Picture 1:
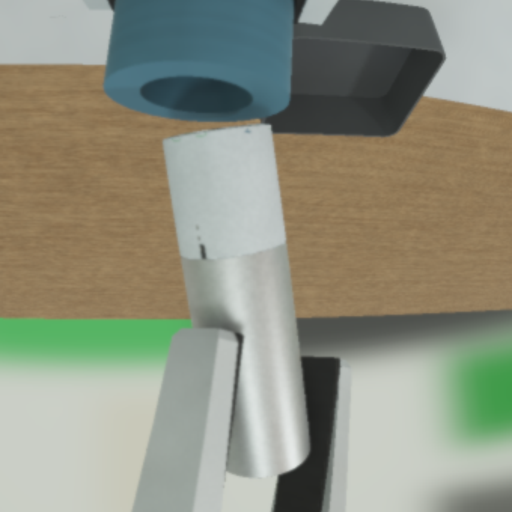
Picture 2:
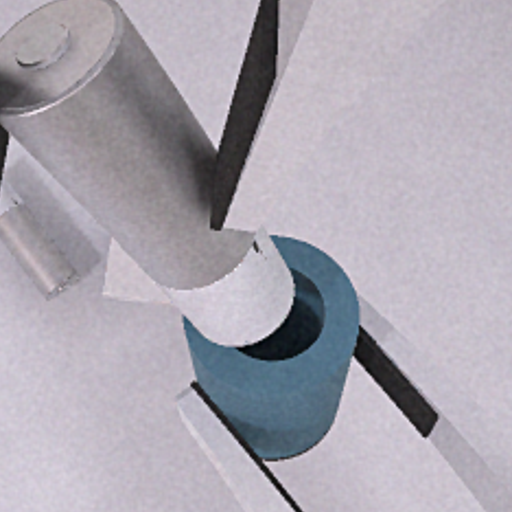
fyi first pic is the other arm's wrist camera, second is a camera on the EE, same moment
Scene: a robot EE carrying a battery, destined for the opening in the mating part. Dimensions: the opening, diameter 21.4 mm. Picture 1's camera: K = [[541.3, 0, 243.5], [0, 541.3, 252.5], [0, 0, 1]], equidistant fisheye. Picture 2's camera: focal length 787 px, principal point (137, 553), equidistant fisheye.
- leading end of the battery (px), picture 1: (216, 130)
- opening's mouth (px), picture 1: (196, 96)
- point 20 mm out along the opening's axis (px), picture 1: (187, 200)
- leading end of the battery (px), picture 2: (241, 297)
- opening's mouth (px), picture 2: (271, 311)
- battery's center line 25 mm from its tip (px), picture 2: (191, 229)
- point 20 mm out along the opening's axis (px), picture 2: (271, 261)
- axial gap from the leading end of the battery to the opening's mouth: 5.5 mm
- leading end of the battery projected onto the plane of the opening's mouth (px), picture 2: (242, 309)
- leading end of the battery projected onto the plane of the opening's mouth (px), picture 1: (218, 103)

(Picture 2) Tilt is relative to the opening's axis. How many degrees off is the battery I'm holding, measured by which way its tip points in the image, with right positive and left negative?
17.3°

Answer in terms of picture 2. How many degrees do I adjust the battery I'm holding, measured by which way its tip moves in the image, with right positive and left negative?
-17.3°

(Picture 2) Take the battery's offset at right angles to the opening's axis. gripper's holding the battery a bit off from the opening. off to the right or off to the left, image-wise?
to the left

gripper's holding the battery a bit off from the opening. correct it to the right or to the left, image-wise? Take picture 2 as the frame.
to the right

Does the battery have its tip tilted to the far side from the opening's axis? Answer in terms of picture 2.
no

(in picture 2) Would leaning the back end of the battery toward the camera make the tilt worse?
No

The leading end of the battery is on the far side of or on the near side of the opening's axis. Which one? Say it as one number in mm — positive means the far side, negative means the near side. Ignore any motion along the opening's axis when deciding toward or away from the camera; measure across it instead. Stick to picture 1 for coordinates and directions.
3.6

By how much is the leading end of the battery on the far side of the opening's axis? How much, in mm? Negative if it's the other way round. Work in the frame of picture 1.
3.6
